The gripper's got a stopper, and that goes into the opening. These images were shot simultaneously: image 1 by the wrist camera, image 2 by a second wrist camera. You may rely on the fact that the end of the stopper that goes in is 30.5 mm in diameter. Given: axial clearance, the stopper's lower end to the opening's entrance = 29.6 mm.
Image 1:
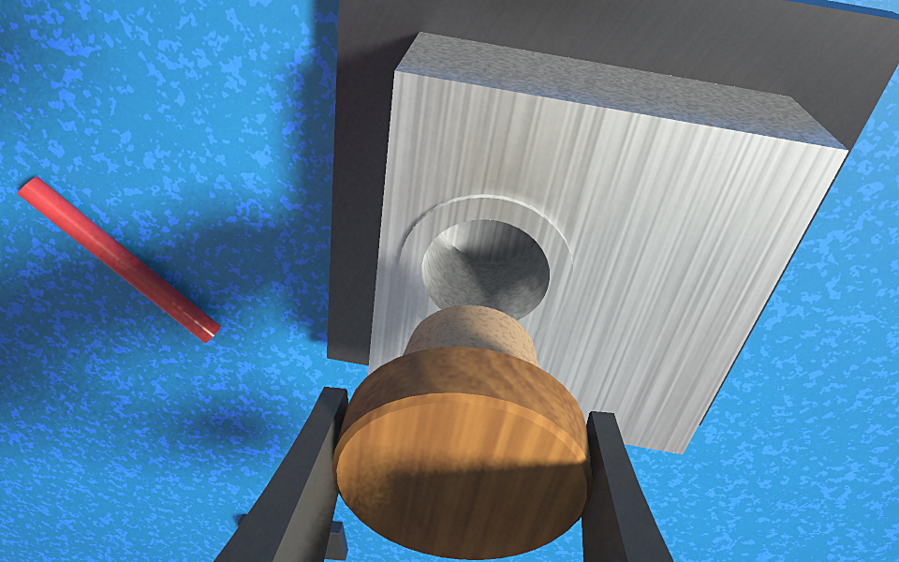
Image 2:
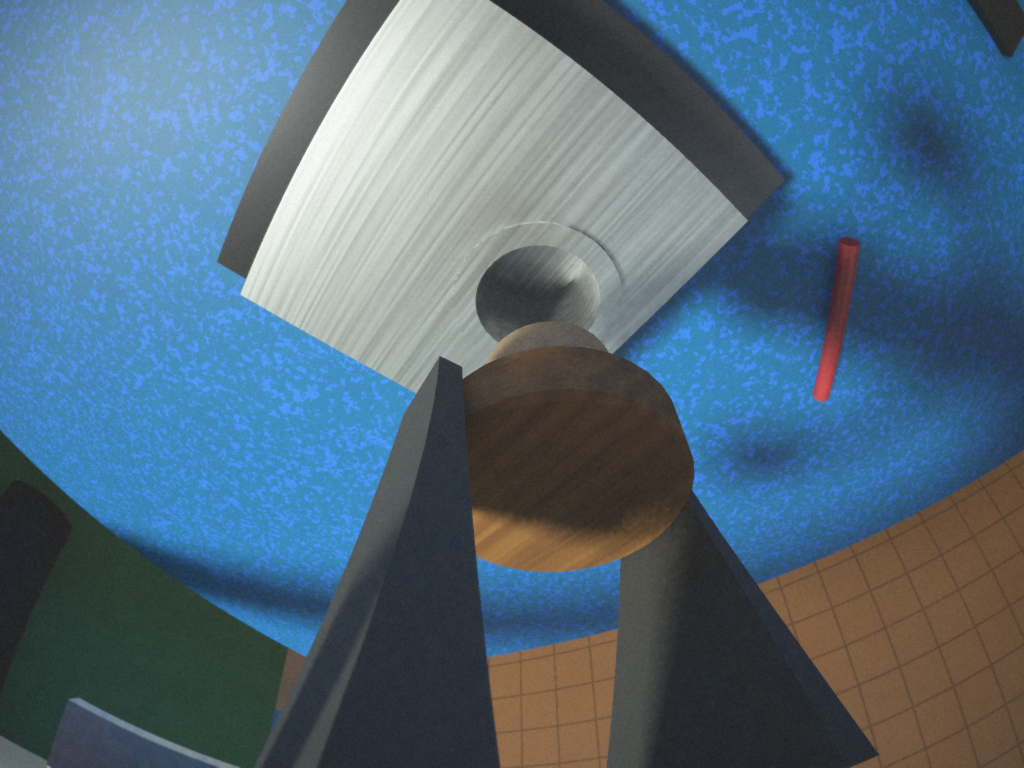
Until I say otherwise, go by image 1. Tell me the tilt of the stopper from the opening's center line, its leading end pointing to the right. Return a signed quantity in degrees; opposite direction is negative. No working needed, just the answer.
-2
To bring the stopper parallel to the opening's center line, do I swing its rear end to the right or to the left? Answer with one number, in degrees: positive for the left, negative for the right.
2
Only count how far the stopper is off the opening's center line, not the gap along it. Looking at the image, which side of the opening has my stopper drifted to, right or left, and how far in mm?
Left, 1.0 mm
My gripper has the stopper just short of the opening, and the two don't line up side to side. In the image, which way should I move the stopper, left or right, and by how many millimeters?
Right, 1.0 mm
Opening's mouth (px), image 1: [485, 275]
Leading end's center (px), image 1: [471, 355]
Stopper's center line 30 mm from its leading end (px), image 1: [461, 477]
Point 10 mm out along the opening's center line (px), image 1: [482, 299]
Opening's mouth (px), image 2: [538, 302]
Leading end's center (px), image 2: [549, 377]
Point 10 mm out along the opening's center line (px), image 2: [540, 323]
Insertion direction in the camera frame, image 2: [-0.01, -0.62, 0.78]
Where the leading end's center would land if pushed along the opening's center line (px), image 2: [541, 304]
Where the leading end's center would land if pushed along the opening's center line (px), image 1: [480, 275]
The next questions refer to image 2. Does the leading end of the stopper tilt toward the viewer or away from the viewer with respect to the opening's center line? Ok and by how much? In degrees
Away, 2°
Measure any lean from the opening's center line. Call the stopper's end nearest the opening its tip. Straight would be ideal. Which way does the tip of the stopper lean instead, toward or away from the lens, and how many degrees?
Away from the lens, 2°
